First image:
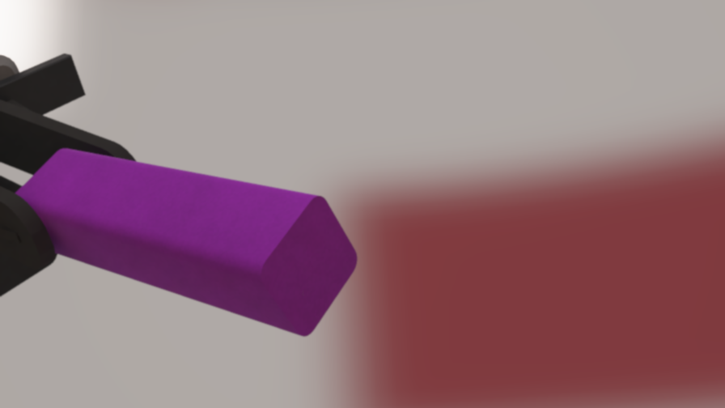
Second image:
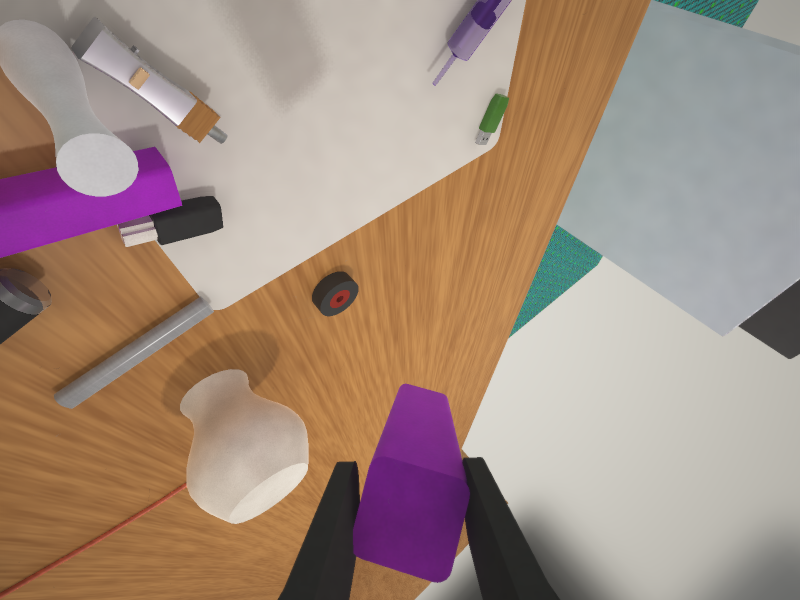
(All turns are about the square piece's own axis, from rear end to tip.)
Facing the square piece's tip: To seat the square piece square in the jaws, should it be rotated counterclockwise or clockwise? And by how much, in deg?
Clockwise, 17°
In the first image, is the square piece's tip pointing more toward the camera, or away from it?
Toward
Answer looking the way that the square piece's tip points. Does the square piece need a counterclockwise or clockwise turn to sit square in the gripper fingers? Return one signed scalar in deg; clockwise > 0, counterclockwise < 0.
-17
